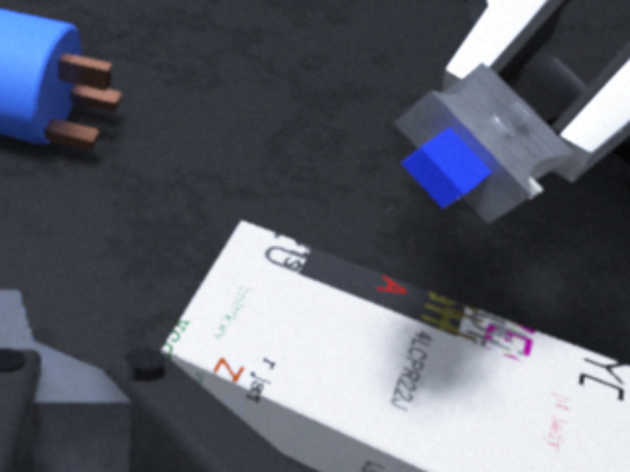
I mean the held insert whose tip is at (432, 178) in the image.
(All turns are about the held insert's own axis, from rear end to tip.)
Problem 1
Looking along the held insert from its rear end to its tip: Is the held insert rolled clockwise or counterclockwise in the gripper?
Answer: counterclockwise
